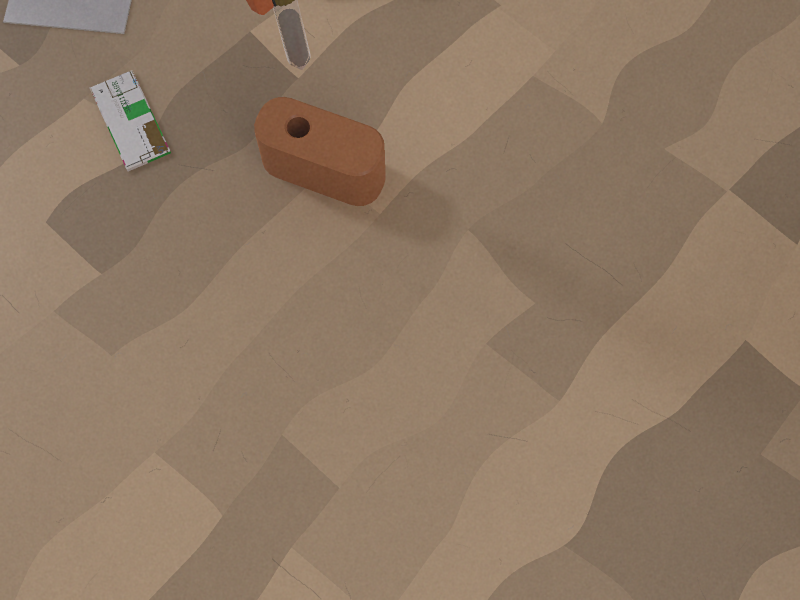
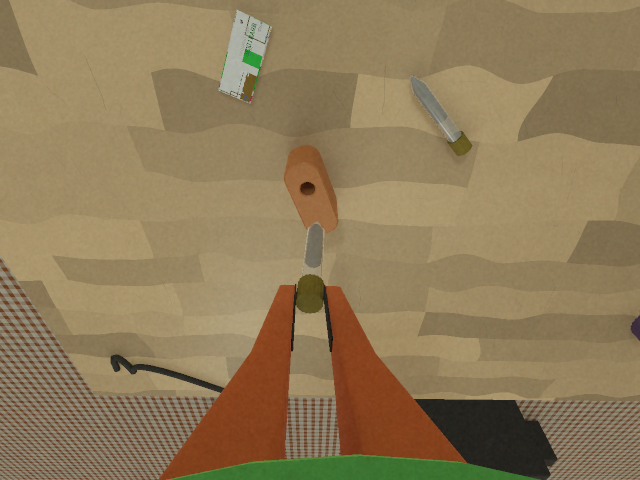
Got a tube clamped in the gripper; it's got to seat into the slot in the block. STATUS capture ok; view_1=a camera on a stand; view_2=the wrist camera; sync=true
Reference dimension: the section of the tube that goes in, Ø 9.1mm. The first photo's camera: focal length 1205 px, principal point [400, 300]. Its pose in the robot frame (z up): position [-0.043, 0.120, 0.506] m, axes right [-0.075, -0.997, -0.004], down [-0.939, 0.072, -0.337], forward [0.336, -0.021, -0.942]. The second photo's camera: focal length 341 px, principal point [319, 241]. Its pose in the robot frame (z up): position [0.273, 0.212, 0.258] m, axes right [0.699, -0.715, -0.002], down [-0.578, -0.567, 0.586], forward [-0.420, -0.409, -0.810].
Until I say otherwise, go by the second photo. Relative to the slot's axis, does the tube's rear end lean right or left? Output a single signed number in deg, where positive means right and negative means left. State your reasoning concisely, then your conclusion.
Tip at [316, 223]
50 mm back along its center line: [311, 283]
If it were straight, that would be at [315, 286]
The difference has a component of 4.8 px left
At about 2.32 px/mm, that's 4.8 / 2.32 = 2.1 mm
Its rear end leans asin(2.1 / 50) = 2° that way, so its tip points right
=> -2
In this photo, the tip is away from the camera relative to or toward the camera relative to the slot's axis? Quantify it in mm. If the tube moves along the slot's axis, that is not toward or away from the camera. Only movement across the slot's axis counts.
away, 0.1 mm
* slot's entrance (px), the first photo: [298, 126]
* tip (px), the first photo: [301, 67]
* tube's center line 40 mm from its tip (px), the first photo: [286, 9]
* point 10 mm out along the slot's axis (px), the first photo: [296, 114]
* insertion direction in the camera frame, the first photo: [0.00, 0.34, 0.94]
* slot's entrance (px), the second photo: [307, 189]
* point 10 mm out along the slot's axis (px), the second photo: [307, 196]
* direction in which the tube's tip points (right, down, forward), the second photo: [0.04, -0.56, 0.83]
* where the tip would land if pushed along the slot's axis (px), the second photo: [317, 190]
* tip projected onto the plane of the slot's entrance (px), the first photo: [309, 116]
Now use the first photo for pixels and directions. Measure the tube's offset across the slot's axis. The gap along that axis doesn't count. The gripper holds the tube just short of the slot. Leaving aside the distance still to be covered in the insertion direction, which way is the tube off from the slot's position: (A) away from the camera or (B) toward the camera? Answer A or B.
A
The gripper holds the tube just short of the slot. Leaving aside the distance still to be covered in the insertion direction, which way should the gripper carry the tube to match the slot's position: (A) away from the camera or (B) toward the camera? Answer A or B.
B
